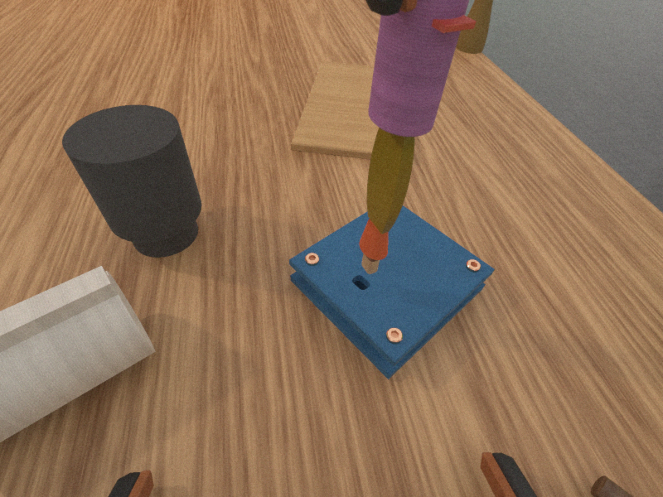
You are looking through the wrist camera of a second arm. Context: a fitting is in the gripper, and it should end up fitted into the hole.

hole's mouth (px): [361, 282]
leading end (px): [369, 267]
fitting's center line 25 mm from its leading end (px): [382, 205]
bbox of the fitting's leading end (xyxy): [361, 260, 377, 274]
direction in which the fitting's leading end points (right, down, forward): [-0.05, 0.65, 0.76]
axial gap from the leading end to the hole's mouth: 10.3 mm
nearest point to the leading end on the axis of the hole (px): [364, 262]
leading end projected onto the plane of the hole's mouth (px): [365, 287]
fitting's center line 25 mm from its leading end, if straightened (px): [381, 204]
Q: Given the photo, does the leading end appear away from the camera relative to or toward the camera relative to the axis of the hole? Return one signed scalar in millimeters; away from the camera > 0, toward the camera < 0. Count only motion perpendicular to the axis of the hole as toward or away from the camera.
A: -1.6
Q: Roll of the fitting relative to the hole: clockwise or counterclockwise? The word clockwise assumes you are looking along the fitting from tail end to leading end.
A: clockwise
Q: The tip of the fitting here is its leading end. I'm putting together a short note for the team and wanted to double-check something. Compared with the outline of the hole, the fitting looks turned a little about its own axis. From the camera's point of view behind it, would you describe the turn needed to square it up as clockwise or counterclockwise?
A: Counterclockwise
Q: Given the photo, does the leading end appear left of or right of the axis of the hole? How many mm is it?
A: 1.6 mm right
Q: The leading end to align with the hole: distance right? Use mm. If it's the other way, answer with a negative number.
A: -1.6
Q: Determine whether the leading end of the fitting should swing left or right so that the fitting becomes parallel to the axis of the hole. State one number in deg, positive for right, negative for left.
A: 0.2
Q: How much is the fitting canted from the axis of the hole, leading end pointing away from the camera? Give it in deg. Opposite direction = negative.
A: 0.6
